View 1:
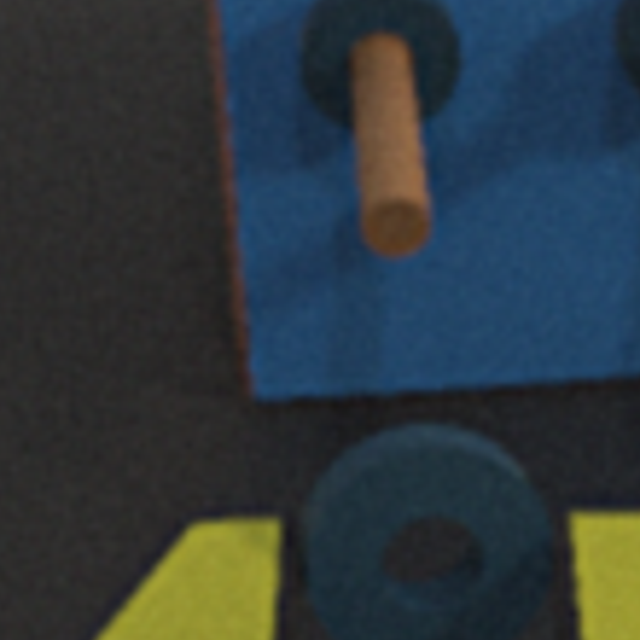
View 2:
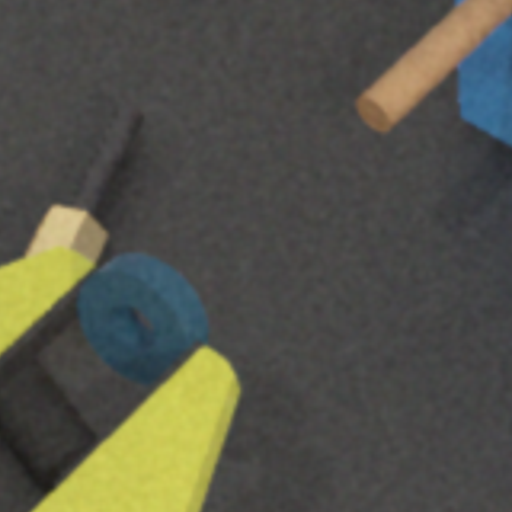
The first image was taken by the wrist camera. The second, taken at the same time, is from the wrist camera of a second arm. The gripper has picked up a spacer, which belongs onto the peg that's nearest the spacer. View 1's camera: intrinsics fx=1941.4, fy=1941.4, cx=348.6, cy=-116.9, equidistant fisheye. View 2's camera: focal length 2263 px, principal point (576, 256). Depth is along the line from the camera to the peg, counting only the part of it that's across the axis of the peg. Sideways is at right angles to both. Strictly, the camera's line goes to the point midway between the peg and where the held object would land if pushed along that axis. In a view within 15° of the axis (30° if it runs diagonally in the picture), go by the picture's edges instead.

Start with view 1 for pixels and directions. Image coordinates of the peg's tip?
(396, 228)
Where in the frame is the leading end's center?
(418, 536)
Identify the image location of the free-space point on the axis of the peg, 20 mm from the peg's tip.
(408, 358)
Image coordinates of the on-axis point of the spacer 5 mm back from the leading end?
(432, 564)
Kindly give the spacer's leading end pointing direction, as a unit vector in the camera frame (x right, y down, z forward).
[-0.15, -0.05, 0.99]
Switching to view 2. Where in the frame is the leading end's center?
(155, 309)
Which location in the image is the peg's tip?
(373, 114)
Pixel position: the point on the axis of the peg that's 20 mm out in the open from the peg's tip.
(278, 204)
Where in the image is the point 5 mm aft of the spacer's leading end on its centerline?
(131, 329)
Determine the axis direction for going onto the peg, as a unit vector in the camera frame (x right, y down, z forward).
[0.59, -0.63, 0.51]
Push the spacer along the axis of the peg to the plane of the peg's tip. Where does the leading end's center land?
(370, 108)
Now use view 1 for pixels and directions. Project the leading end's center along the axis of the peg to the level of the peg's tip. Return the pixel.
(390, 219)
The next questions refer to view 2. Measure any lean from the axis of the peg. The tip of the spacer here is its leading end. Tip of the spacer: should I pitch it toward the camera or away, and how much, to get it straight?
Toward, 19°
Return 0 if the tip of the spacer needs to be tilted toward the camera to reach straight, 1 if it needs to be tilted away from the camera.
0
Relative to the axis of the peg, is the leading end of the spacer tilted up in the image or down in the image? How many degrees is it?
down, 2°
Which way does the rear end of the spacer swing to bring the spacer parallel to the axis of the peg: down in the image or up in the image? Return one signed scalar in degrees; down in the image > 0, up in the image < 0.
+2
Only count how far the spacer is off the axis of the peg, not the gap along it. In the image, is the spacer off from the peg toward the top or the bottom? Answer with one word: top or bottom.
top
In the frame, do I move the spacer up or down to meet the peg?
down
